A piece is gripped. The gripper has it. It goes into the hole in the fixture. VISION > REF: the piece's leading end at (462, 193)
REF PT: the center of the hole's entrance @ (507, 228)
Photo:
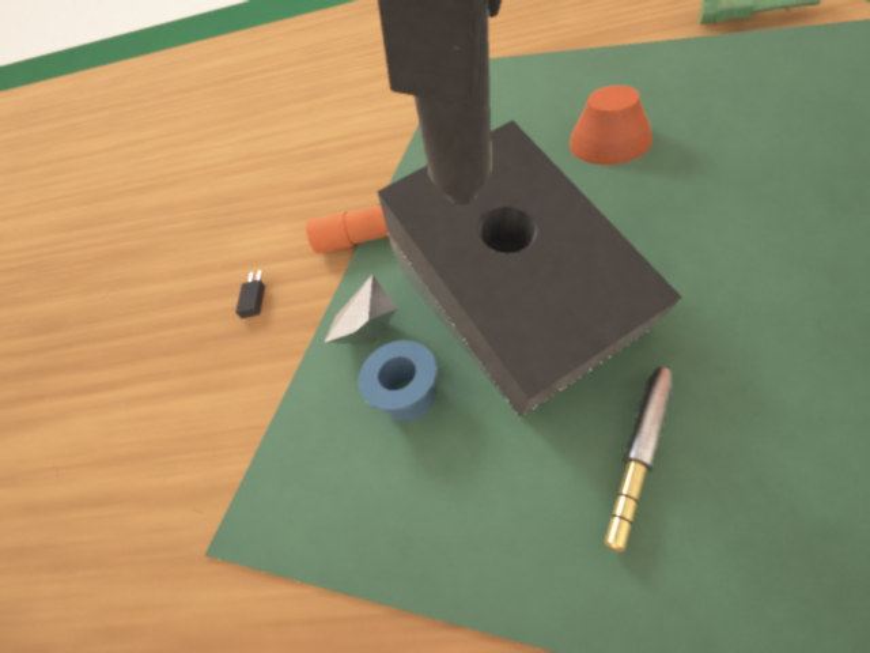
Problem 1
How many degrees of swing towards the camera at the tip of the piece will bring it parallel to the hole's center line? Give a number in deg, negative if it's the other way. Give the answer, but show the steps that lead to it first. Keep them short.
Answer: Tip at (462, 193)
30 mm back along its center line: (455, 129)
If it were straight, that would be at (462, 130)
The difference has a component of 1.0 px away from the camera
At about 2.43 px/mm, that's 1.0 / 2.43 = 0.4 mm
Its back end leans asin(0.4 / 30) = 1° that way, so its tip points towards the camera
Final answer: -1
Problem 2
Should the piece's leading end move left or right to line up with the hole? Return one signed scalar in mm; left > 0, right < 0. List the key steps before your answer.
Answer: Tip at (462, 193), hole at (507, 228)
Gap along the axis ≈ 17.2 mm
Pushed straight in, it lands at (462, 220)
Its miss has a component of 44.6 px left
Scale that way ≈ 2.47 px/mm
Offset = 44.6 / 2.47 = 18.1 mm
Final answer: -18.1
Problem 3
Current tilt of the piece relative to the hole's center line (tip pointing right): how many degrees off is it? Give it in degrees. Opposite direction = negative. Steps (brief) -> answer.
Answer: Tip at (462, 193)
30 mm back along its center line: (455, 129)
If it were straight, that would be at (462, 130)
The difference has a component of 6.6 px left
At about 3.18 px/mm, that's 6.6 / 3.18 = 2.1 mm
Its back end leans asin(2.1 / 30) = 4° that way, so its tip points right
Final answer: 4
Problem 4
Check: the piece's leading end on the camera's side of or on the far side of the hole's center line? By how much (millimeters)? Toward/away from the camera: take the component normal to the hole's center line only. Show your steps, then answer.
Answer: Tip at (462, 193), hole at (507, 228)
Gap along the axis ≈ 17.2 mm
Pushed straight in, it lands at (462, 220)
Its miss has a component of 5.1 px away from the camera
Scale that way ≈ 2.06 px/mm
Offset = 5.1 / 2.06 = 2.5 mm
Final answer: 2.5 mm to the far side
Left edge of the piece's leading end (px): (448, 193)
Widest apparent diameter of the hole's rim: 56 px
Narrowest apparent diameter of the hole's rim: 46 px
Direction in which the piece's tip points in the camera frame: [0.10, 0.40, 0.91]
